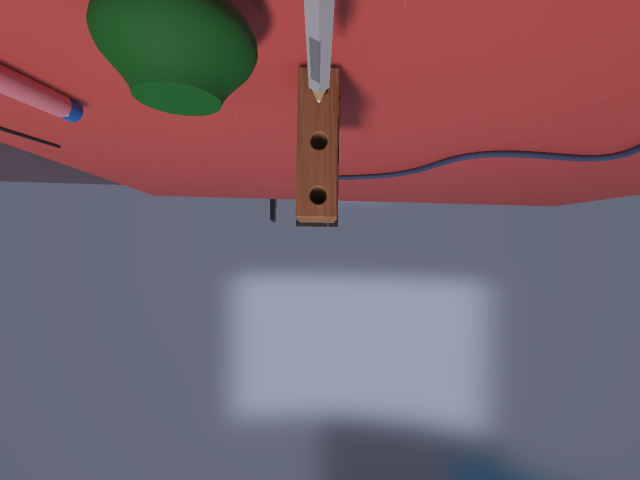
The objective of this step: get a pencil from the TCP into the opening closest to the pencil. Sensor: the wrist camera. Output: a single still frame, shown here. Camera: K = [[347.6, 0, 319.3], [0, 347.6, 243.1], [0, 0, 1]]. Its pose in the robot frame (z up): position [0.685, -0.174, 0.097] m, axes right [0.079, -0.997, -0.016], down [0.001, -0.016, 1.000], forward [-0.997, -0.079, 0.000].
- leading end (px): [319, 101]

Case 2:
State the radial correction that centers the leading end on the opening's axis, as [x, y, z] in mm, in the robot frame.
[0.0, 0.0, 4.2]

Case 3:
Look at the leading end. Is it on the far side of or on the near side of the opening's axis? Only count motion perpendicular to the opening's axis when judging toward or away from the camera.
far side
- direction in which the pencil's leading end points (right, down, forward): [0.00, 0.04, 1.00]
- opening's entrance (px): [319, 140]
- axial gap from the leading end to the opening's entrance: 40.7 mm
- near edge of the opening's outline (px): [319, 149]

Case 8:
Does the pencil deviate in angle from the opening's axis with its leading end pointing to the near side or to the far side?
near side

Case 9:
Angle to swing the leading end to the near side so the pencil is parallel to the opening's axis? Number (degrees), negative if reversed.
-2

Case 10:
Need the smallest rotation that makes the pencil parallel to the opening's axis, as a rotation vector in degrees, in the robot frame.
[0, -2, 0]
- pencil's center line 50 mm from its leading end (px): [319, 20]
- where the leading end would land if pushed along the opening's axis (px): [319, 133]

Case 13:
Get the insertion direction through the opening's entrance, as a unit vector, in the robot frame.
[-1.00, -0.08, 0.00]

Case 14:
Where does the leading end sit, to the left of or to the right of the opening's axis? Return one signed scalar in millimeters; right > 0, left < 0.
0.1
